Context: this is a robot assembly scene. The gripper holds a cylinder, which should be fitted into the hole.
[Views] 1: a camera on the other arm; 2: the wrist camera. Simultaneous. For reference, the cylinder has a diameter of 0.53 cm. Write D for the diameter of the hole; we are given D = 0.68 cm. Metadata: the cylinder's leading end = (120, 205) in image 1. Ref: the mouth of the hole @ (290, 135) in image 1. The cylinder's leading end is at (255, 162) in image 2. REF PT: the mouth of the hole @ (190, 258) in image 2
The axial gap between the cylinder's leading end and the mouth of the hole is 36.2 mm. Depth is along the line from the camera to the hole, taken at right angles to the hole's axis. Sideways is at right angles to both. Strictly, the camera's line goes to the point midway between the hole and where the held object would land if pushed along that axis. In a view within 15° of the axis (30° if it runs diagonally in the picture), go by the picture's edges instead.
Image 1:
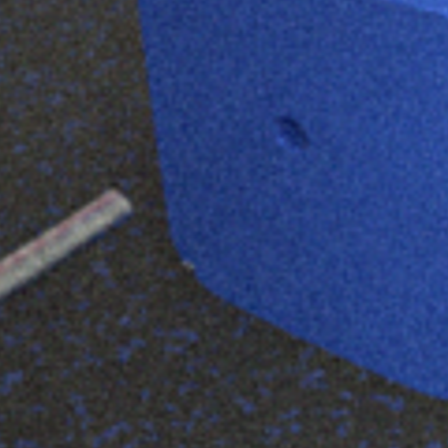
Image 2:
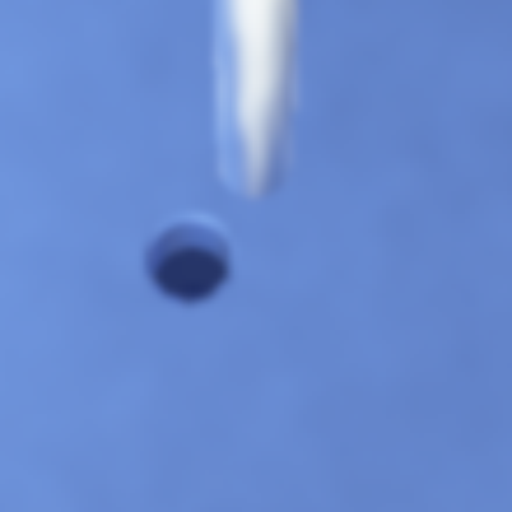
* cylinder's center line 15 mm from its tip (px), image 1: (47, 253)
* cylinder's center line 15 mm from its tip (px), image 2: (255, 85)
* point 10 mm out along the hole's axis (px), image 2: (188, 219)
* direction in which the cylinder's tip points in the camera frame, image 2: [-0.02, 0.49, 0.87]
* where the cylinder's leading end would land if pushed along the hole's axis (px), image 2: (254, 312)
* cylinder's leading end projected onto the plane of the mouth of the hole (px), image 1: (265, 105)
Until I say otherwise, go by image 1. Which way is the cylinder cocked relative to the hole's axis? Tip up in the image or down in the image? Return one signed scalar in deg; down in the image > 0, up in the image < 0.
0
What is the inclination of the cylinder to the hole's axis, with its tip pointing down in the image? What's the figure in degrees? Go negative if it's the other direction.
0
